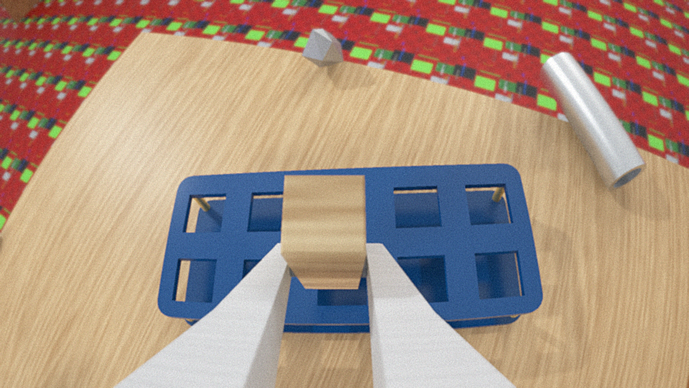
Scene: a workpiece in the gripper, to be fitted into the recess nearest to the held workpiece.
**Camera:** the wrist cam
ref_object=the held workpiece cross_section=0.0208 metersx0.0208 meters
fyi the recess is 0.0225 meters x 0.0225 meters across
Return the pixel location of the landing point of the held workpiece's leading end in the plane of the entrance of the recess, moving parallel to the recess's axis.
[337, 278]
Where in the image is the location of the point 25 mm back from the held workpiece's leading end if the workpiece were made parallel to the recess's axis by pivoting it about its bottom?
[323, 241]
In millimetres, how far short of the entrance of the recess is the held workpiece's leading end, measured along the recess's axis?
22.7 mm
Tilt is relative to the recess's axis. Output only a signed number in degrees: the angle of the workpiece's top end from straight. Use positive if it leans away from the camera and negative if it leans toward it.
-7.7
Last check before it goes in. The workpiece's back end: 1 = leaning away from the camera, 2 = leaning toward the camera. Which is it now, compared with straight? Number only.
2
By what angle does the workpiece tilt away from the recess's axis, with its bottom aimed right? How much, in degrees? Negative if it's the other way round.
-2.3
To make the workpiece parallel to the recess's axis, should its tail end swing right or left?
left
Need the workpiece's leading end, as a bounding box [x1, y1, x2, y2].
[307, 240, 356, 287]
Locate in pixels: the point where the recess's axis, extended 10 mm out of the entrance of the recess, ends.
[340, 275]
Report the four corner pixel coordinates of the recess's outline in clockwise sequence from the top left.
[318, 258], [366, 257], [367, 305], [317, 305]
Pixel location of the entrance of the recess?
[342, 281]
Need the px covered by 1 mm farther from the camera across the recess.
2.1
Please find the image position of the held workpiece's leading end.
[331, 263]
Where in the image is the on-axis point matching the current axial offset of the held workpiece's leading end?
[337, 267]
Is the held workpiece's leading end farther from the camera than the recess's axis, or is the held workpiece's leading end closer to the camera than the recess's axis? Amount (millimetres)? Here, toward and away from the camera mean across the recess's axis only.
2.1 mm farther
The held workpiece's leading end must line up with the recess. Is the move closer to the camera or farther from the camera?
closer
